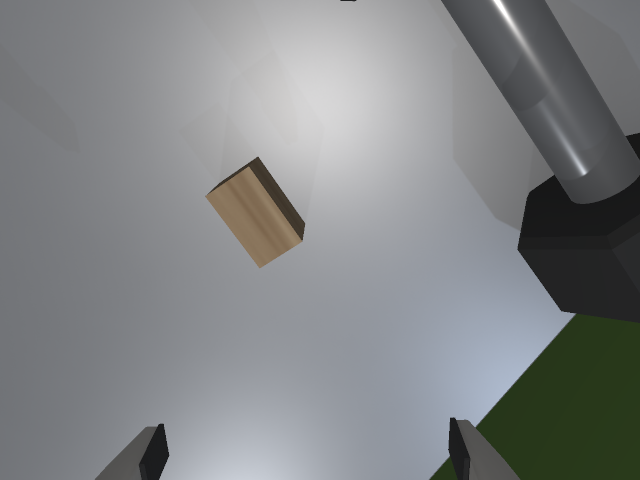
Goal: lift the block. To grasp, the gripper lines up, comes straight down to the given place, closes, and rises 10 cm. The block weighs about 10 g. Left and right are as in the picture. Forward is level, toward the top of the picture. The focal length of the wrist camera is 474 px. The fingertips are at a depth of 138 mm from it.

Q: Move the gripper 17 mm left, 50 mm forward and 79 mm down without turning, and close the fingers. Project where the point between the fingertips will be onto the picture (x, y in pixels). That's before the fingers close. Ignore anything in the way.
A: (272, 202)

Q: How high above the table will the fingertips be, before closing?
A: 7 mm

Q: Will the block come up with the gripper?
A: Yes.

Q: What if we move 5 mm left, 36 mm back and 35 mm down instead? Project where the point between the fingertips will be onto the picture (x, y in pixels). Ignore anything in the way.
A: (299, 447)

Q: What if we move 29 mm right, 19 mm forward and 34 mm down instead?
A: (395, 323)

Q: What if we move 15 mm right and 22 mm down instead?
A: (354, 390)

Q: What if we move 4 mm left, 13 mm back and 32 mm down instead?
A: (300, 403)
